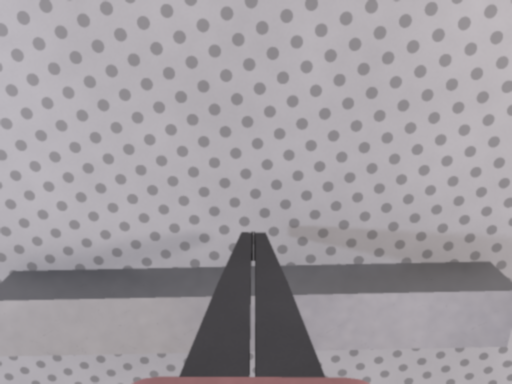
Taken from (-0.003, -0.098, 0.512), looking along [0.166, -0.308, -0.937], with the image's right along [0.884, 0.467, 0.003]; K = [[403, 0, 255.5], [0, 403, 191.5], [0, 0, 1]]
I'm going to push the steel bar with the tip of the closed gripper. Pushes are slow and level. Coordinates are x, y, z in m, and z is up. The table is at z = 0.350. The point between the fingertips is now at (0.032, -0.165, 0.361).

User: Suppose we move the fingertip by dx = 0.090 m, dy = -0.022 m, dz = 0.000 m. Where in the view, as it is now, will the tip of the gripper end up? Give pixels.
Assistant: (401, 354)

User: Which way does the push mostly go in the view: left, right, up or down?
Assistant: right

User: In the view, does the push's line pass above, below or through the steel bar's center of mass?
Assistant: Above it

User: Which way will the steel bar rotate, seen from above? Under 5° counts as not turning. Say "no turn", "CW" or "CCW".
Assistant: CW

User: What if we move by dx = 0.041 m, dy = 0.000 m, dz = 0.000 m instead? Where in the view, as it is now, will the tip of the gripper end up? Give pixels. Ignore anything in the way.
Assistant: (337, 276)
